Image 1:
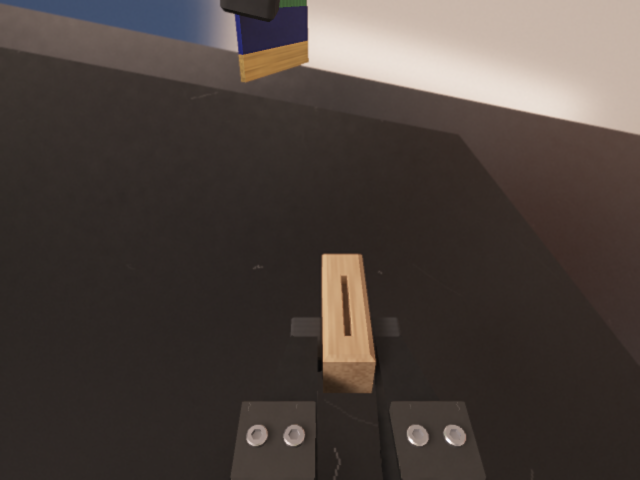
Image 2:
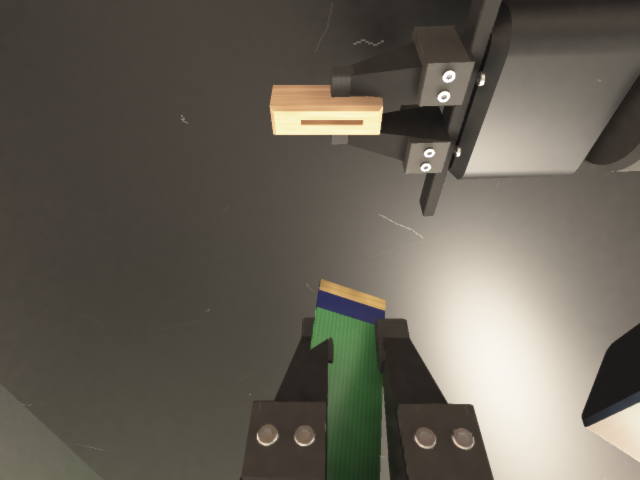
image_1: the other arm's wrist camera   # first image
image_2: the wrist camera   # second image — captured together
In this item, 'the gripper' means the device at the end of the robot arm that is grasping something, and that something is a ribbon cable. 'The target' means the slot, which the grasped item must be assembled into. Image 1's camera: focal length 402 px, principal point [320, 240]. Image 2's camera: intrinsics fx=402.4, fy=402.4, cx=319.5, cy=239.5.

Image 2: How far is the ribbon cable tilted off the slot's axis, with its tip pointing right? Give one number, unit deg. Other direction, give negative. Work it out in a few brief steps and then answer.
Tip at [353, 290]
50 mm back along its center line: [338, 461]
If it were straight, that would be at [359, 462]
The difference has a component of 20.4 px left
At about 3.98 px/mm, that's 20.4 / 3.98 = 5.1 mm
Its rear end leans asin(5.1 / 50) = 6° that way, so its tip points right
Final answer: 6
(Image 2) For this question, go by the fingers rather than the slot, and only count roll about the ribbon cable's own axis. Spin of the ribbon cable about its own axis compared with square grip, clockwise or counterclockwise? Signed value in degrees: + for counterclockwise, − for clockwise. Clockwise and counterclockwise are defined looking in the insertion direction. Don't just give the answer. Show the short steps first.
Across its tip, its midline runs from [320, 279] to [384, 300]
Square in the fingers, that would run from [318, 286] to [389, 293]
So it's rolled about 24° clockwise
Final answer: -24
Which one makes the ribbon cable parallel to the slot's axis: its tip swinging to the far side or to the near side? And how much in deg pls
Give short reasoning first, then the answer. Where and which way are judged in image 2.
Tip at [353, 290]
50 mm back along its center line: [338, 461]
If it were straight, that would be at [359, 462]
The difference has a component of 0.0 px to the near side
At about 0.68 px/mm, that's 0.0 / 0.68 = 0.0 mm
Its rear end leans asin(0.0 / 50) = 0° that way
Final answer: 0°
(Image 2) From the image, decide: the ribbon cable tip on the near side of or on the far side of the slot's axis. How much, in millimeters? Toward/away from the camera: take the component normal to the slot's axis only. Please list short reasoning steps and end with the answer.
Image 2: tip at [353, 290], slot at [331, 122]
Image 1: tip at [279, 70], slot at [346, 302]
Let g be the gap along the axis, d the offset away from image 2's camera, and s the offset to the right in image 2
s ≈ 6.8 mm
In image 2 it looks 52.6 mm out along the axis: 0.59 g + 0.81 d - 0.03 s = 52.6
In image 1 it looks 40.9 mm out along the axis: 0.69 g - 0.09 d - 0.71 s = 40.9
Solving: g = 68.3 mm, d = 15.4 mm
Final answer: Far side, 15.4 mm
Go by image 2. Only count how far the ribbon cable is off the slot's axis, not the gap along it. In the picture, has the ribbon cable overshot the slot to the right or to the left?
It has overshot to the right.
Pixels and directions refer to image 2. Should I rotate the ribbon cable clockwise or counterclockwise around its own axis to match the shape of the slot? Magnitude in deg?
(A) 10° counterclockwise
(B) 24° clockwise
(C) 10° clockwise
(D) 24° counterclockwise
D
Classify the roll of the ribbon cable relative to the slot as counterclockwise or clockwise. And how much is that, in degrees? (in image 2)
Clockwise, 24°
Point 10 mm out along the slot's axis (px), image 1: [347, 278]
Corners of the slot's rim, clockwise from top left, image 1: [341, 274], [347, 274], [352, 335], [344, 335]
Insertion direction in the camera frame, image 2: [0.02, -0.79, 0.61]
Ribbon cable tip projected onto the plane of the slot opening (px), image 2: [348, 152]
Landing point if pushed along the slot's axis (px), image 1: [293, 321]
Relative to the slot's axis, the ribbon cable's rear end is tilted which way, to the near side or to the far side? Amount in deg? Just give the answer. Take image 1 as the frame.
Far side, 6°
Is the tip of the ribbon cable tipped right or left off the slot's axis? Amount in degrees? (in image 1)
0°
